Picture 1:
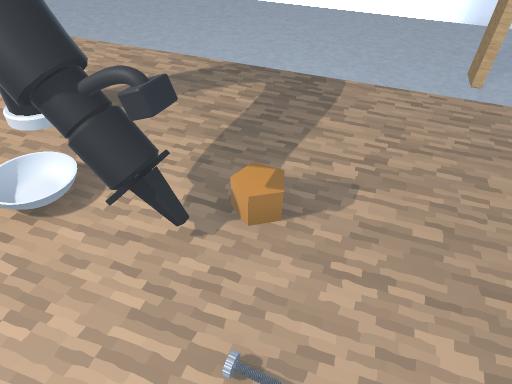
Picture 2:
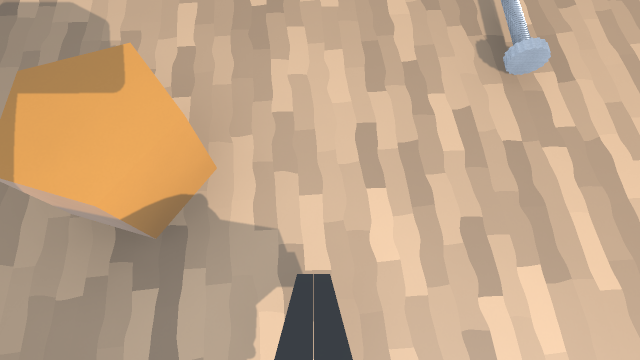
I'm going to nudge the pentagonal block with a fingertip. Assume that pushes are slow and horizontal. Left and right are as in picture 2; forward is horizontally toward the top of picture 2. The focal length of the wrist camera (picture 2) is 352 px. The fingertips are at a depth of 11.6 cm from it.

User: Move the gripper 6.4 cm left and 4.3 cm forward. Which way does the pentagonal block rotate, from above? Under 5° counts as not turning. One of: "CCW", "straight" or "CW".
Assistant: straight
